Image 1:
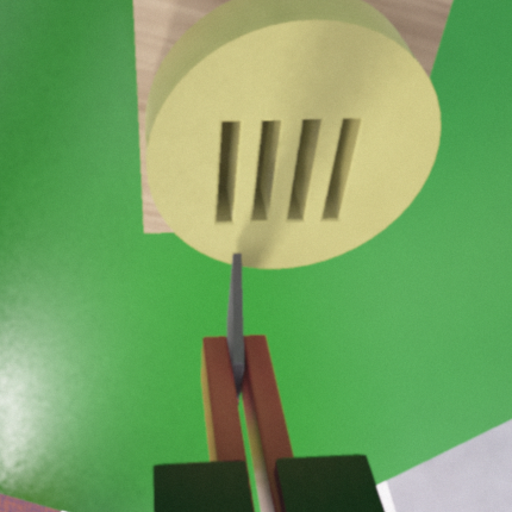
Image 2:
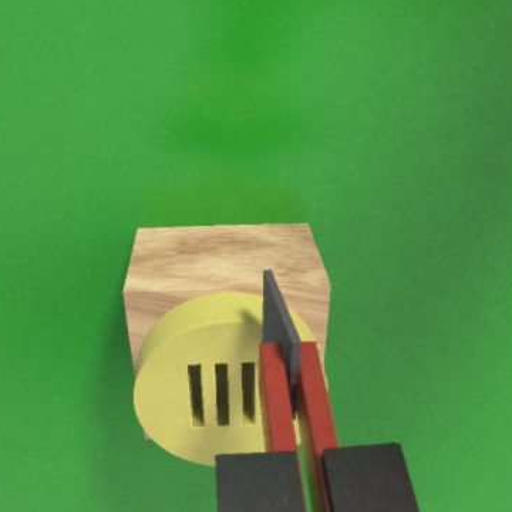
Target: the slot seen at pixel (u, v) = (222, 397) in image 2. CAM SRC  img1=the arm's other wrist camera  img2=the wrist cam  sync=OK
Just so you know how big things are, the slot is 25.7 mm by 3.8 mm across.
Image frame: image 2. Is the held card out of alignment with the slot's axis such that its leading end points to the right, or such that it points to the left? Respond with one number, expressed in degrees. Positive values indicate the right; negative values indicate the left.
-6
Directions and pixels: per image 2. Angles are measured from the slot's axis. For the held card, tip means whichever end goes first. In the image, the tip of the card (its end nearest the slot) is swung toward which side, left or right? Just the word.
left
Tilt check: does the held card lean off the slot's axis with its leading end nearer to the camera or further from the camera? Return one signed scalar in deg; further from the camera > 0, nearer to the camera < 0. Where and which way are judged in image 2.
-1
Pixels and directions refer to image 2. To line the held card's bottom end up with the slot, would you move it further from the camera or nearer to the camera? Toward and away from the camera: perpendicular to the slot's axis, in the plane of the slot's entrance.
further
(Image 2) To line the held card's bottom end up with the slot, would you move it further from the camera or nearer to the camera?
further
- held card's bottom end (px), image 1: (233, 288)
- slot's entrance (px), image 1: (303, 174)
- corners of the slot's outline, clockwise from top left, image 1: (303, 120), (322, 120), (303, 220), (287, 221)
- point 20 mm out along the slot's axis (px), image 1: (323, 237)
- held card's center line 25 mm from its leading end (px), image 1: (234, 371)
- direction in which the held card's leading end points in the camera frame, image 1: [0.04, -0.70, 0.71]
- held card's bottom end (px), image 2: (266, 308)
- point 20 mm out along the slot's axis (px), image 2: (224, 444)
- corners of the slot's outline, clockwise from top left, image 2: (214, 364), (227, 364), (229, 426), (217, 426)
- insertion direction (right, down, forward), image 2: [-0.07, -0.52, 0.85]
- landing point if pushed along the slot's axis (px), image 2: (265, 305)
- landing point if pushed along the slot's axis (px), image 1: (233, 285)
